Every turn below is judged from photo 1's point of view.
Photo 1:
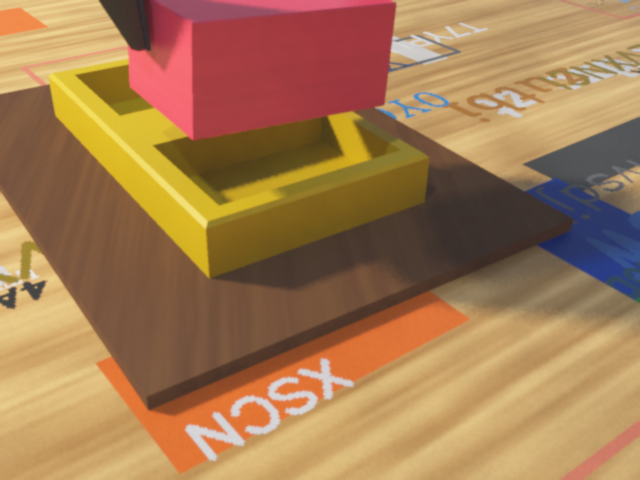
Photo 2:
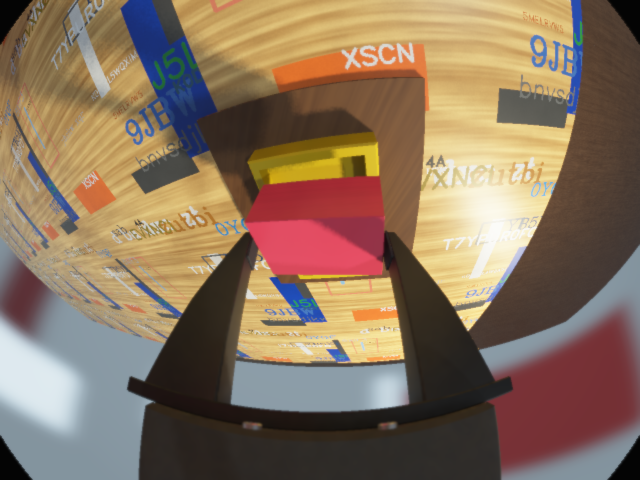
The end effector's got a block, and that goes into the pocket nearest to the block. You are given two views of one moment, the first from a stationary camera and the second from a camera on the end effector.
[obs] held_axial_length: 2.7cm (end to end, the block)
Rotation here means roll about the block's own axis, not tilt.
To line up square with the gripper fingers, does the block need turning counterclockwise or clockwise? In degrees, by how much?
10.2 degrees clockwise
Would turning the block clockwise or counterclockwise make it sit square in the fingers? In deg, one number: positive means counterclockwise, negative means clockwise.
-10.2
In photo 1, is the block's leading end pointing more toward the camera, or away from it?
Away
